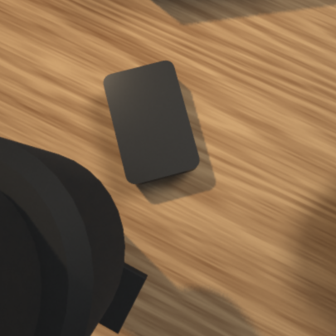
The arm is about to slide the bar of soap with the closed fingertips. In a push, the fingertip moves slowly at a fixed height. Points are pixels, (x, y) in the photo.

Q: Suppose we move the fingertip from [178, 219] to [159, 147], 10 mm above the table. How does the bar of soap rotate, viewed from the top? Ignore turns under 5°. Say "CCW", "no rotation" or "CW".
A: no rotation
